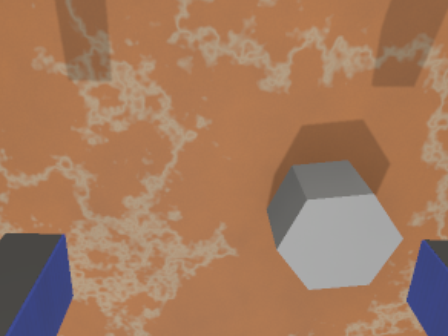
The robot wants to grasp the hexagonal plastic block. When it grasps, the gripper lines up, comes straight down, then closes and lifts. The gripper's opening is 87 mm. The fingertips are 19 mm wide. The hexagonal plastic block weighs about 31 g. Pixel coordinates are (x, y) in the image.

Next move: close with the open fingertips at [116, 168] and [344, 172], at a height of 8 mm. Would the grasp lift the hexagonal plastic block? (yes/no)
no
